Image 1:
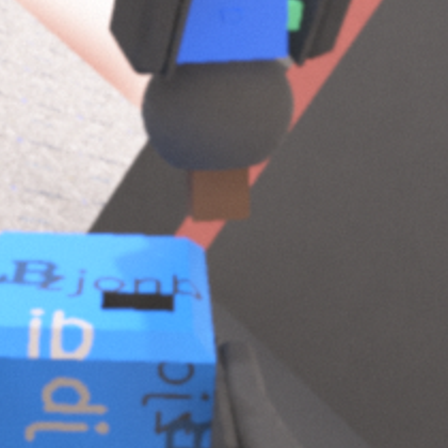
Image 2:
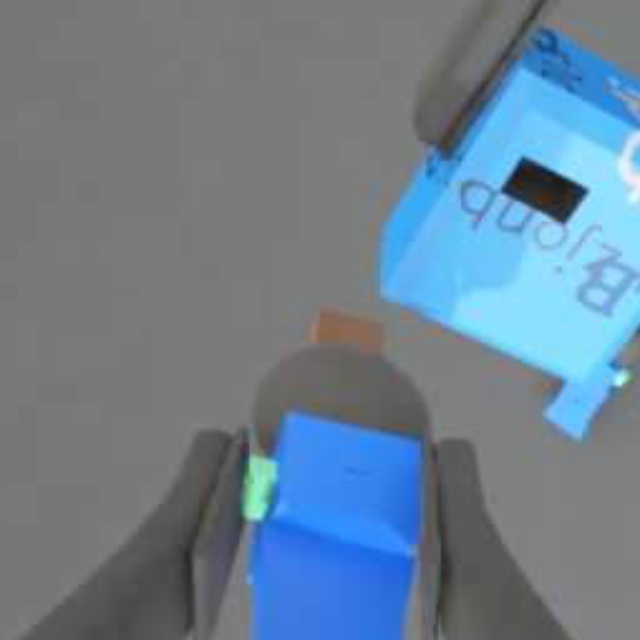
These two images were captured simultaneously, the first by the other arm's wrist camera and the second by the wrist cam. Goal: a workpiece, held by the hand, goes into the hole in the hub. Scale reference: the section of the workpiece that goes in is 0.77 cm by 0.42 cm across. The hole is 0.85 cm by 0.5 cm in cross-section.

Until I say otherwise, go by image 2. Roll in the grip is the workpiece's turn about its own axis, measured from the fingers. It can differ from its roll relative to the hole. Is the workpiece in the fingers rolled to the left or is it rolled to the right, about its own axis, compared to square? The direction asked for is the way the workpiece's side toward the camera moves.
Right
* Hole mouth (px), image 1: (138,301)
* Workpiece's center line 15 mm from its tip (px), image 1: (217,104)
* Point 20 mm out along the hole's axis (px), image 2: (556,299)
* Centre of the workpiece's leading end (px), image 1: (217,216)
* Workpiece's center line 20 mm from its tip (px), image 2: (339,459)
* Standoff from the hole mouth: 0 mm
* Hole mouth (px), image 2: (544,190)

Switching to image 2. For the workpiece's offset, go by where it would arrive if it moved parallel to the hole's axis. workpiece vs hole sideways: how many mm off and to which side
22 mm, left

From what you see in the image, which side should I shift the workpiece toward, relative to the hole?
The right
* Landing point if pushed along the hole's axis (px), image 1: (217,220)

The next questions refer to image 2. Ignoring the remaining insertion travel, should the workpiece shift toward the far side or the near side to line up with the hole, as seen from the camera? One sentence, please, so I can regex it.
It should shift toward the near side.

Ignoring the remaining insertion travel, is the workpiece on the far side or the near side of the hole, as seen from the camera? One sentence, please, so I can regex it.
It is on the far side.
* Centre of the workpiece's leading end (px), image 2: (347,328)
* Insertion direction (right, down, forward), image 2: [0.00, -0.69, 0.73]
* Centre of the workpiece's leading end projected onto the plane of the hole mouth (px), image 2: (347,326)

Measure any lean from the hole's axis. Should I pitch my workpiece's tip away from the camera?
Yes.

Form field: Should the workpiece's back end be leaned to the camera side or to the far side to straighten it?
The back end should be leaned 7° to the camera side.

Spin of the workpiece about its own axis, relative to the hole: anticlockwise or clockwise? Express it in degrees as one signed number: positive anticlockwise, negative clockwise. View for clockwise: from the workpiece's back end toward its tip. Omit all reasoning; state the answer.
+10

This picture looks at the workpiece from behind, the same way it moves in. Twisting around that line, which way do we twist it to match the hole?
Clockwise.
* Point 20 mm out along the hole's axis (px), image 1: (143,131)

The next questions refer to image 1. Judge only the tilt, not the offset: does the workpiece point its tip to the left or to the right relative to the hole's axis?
Right

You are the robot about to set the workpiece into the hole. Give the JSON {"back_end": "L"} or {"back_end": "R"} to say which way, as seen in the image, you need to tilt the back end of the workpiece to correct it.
{"back_end": "R"}
